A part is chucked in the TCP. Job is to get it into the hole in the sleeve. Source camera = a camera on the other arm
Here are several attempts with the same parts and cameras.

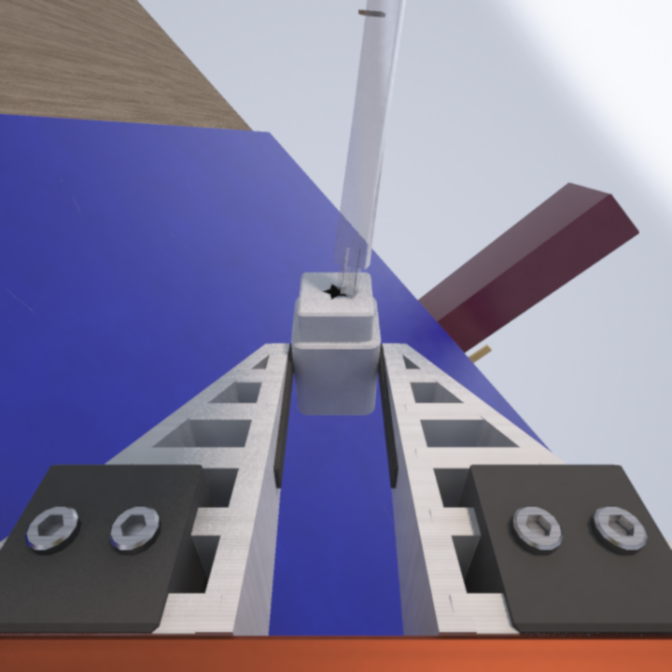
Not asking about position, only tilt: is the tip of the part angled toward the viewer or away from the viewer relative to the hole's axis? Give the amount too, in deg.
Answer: toward, 13°
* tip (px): x=347, y=290

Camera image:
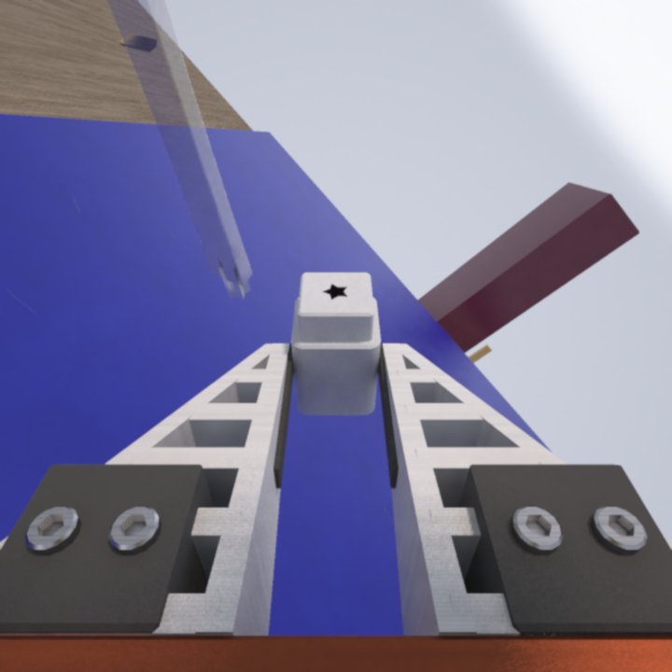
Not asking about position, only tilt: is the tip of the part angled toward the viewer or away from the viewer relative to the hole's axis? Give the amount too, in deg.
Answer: away, 17°
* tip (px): x=239, y=292

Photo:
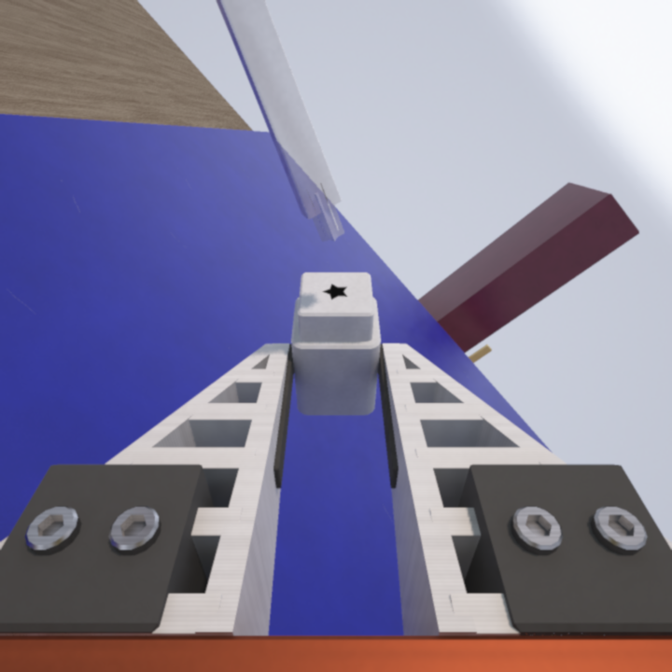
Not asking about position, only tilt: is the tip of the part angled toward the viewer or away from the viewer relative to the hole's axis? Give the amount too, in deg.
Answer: away, 1°
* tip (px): x=332, y=235

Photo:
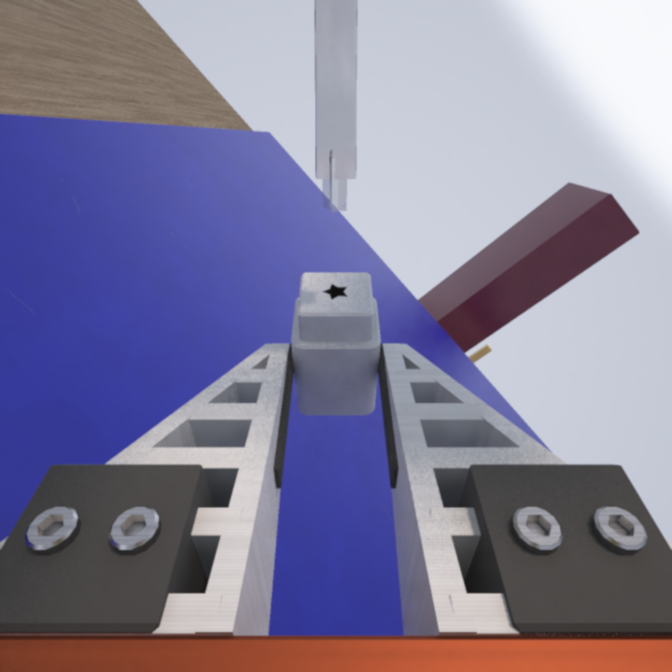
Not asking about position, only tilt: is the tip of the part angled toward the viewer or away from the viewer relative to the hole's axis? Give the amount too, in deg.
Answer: 0°
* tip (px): x=336, y=207

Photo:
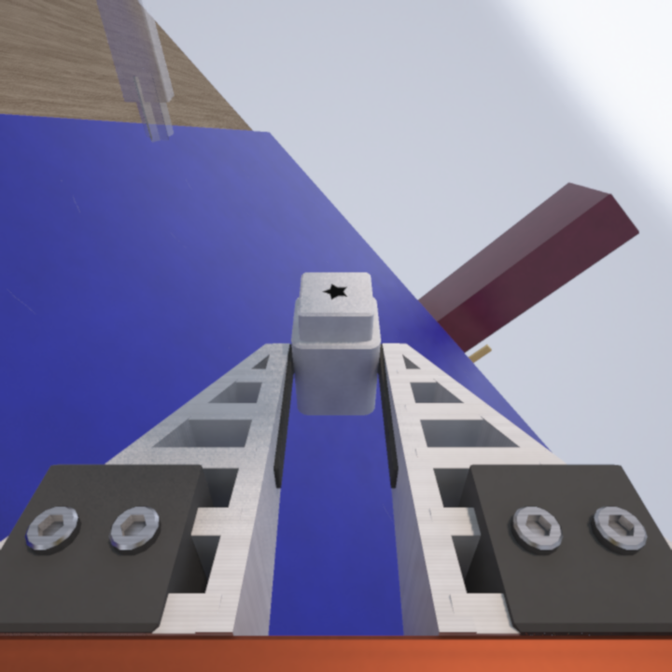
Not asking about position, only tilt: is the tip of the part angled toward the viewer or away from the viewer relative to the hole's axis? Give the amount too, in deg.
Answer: away, 4°
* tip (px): x=160, y=137
